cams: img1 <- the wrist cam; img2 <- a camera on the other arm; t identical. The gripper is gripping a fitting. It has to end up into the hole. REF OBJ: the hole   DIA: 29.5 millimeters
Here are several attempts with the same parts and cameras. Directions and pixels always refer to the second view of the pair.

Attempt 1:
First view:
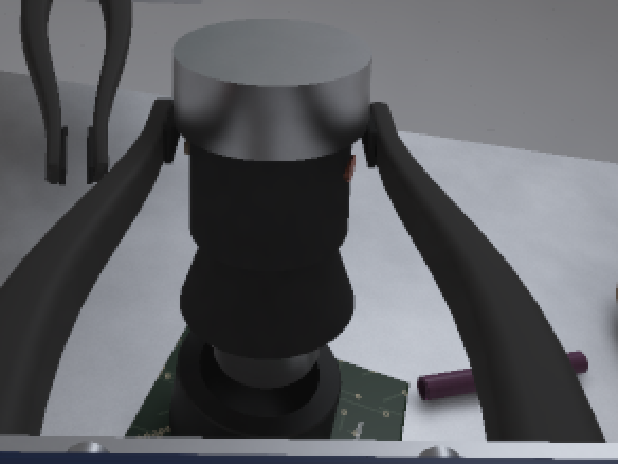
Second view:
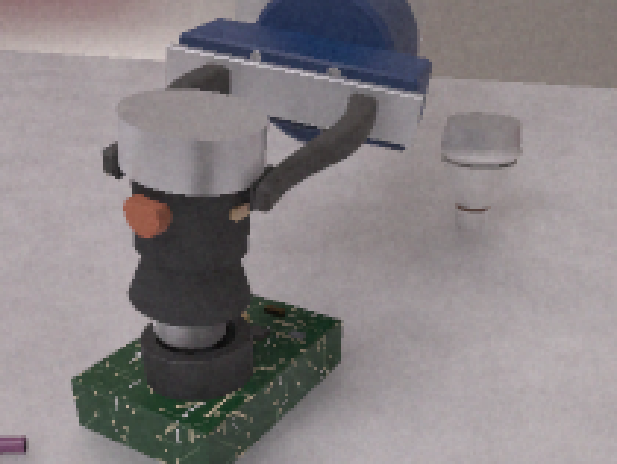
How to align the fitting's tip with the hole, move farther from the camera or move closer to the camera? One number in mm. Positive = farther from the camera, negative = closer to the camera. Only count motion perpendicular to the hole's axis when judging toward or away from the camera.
+1.3

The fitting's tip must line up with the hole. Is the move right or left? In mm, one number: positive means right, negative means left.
+1.9

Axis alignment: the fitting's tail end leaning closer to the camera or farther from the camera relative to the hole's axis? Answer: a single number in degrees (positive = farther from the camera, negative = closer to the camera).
-5.8

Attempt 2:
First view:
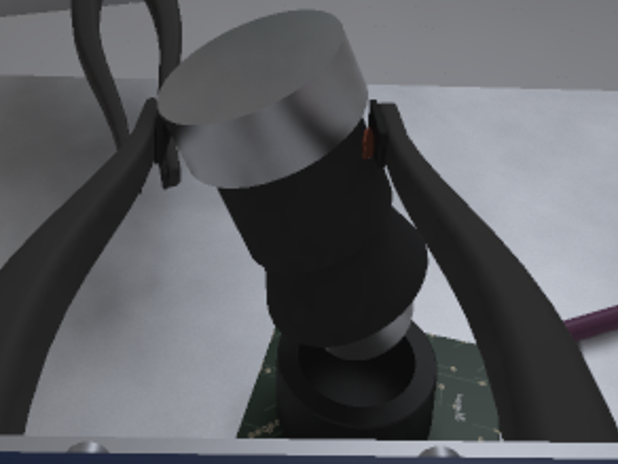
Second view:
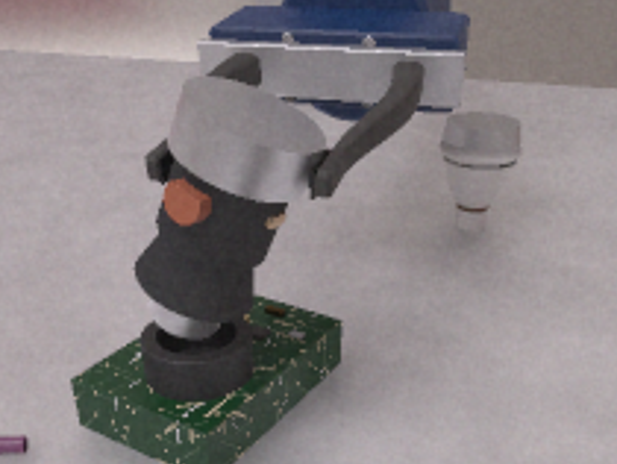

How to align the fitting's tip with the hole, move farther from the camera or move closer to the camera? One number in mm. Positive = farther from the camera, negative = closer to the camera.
+2.0

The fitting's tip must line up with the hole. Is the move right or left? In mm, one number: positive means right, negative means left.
+3.7

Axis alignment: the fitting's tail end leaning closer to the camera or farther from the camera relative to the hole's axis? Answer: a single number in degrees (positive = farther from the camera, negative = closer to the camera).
-10.3

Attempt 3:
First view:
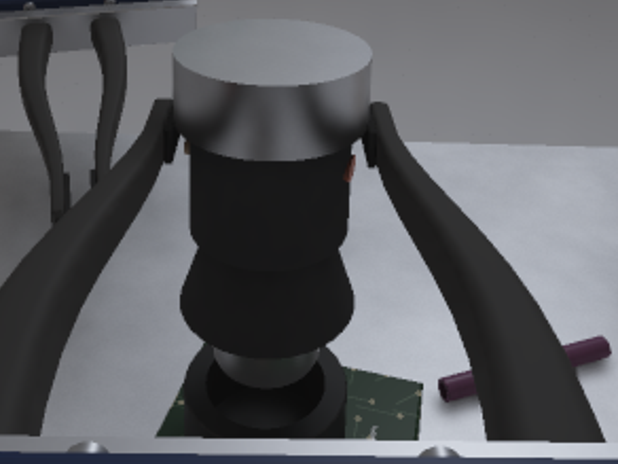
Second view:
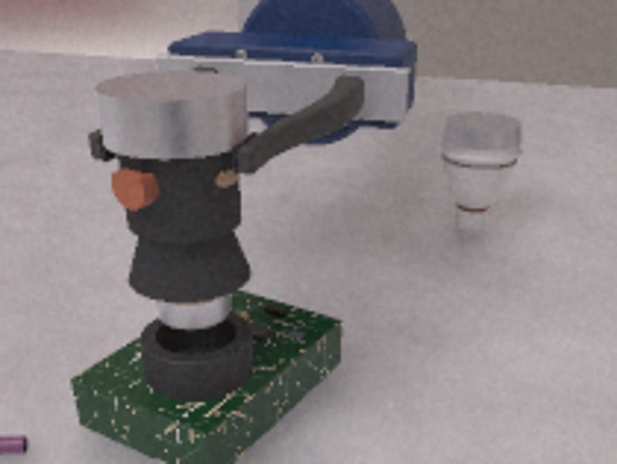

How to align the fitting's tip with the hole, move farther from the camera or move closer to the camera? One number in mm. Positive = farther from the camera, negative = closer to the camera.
0.0

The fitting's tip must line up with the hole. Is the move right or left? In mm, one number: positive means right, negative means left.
0.0

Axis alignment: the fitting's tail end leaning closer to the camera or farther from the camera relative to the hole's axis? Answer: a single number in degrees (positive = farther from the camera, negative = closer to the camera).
0.0

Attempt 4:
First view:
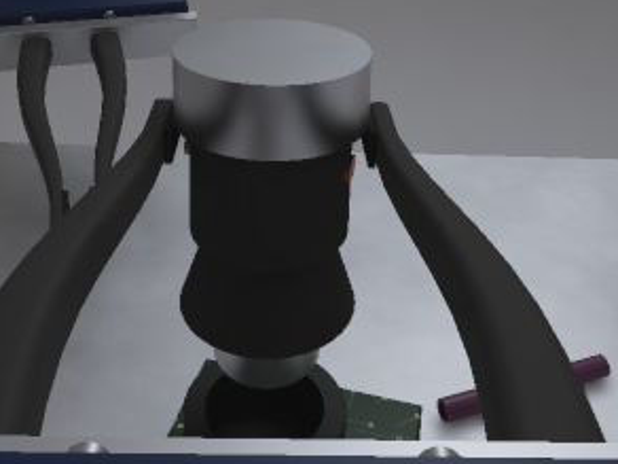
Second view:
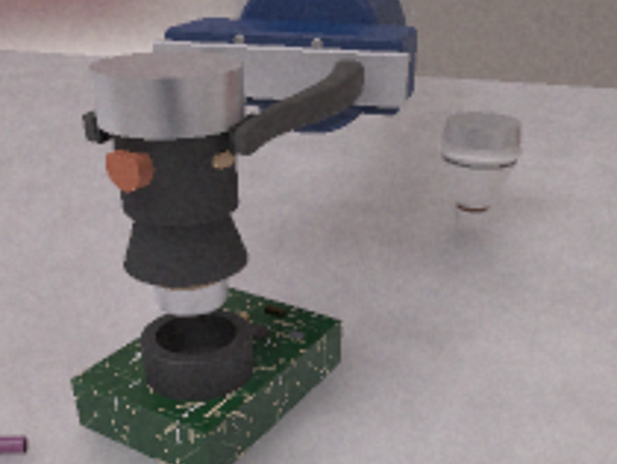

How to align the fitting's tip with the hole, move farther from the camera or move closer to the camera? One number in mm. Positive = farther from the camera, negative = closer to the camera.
+1.0

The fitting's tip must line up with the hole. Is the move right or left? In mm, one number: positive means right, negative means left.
+0.7

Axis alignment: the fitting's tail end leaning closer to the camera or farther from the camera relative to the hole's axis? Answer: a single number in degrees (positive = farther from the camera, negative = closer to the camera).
-0.2

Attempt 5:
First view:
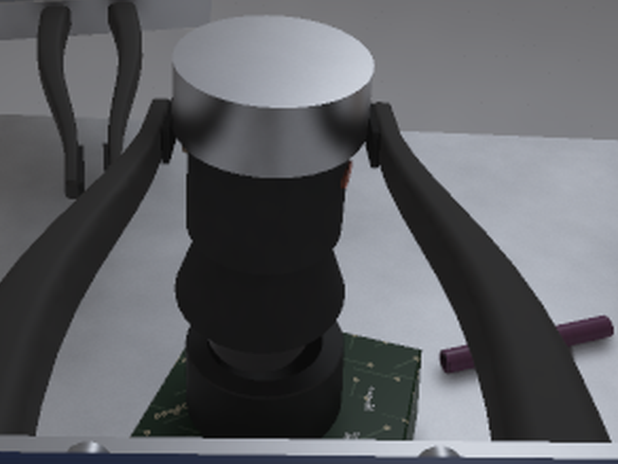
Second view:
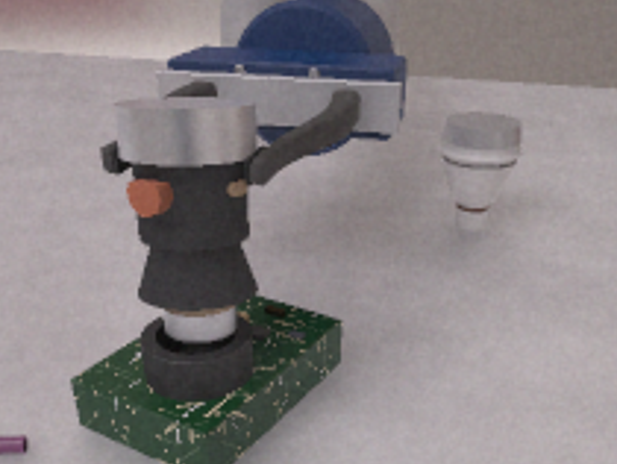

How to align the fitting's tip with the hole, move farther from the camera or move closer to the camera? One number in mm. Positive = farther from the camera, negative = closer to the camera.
+0.5

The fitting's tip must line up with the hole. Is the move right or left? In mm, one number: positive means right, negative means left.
-1.9

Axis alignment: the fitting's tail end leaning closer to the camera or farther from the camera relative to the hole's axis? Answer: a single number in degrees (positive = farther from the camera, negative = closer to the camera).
+7.5

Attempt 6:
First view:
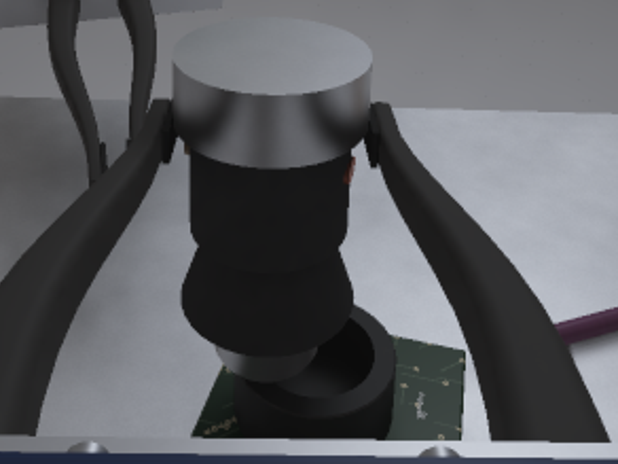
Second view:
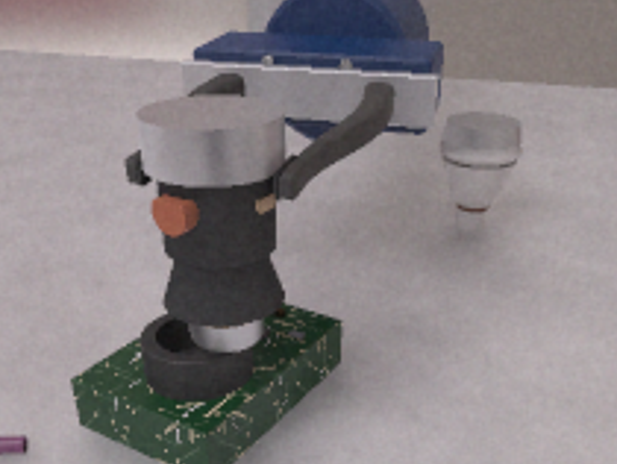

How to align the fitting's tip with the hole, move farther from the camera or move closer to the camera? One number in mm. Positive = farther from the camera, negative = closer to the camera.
+5.3

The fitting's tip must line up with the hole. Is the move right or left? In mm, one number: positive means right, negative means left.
-11.0

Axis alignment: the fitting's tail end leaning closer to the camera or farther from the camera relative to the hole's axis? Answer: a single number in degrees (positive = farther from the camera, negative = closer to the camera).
0.0
